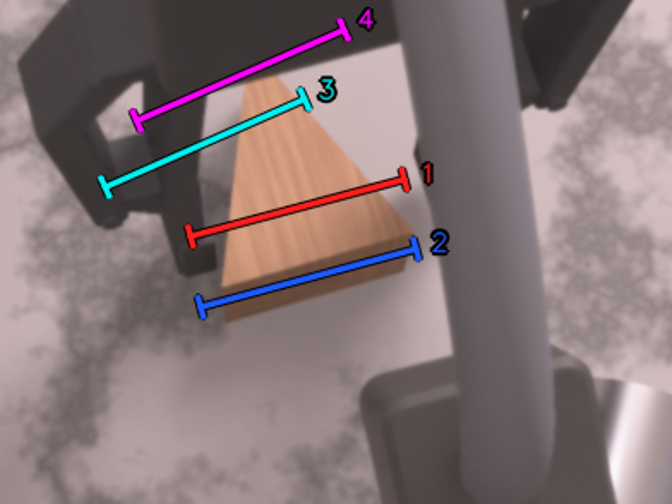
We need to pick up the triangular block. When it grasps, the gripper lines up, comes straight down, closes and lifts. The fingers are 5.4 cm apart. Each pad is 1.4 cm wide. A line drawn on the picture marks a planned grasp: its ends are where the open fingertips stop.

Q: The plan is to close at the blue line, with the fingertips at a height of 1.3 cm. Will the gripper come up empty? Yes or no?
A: No
